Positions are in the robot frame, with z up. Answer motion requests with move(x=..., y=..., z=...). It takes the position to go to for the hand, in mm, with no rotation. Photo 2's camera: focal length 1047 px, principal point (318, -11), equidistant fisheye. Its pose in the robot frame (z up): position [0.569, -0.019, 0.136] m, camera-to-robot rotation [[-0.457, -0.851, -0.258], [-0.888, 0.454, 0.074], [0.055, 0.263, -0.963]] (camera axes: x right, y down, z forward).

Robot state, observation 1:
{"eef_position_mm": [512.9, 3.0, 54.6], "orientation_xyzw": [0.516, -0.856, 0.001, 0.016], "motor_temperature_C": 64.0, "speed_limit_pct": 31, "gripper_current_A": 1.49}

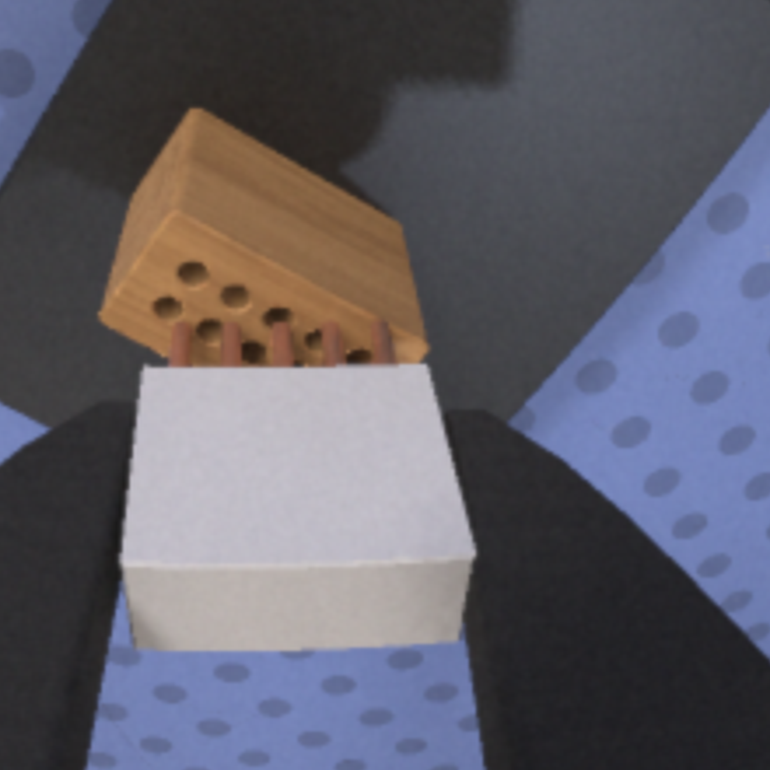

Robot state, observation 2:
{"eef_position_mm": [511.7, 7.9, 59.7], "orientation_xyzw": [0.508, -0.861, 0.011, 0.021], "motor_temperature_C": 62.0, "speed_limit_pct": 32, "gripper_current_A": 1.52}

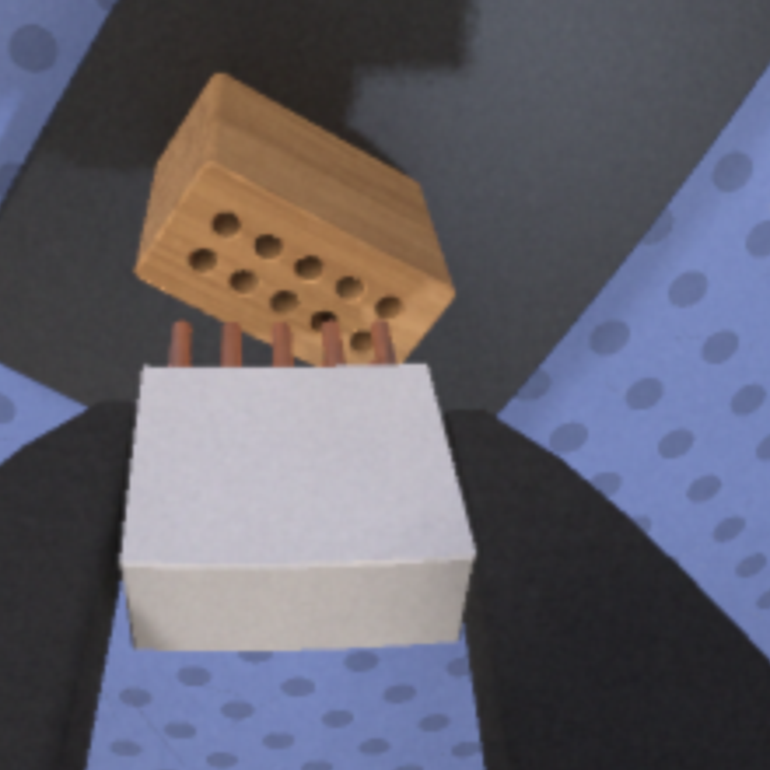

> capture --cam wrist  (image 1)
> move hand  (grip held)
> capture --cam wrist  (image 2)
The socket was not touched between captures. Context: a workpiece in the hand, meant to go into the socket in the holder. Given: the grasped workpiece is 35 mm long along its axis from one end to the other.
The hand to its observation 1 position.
move(x=512.9, y=3.0, z=54.6)
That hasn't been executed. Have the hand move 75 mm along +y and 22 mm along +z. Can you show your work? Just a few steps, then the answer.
Now at [511.7, 7.9, 59.7]
Move by [0.0, 75.0, 22.0]
x: 511.7 + 0.0 = 511.7
y: 7.9 + 75.0 = 82.9
z: 59.7 + 22.0 = 81.7
So: move(x=511.7, y=82.9, z=81.7)
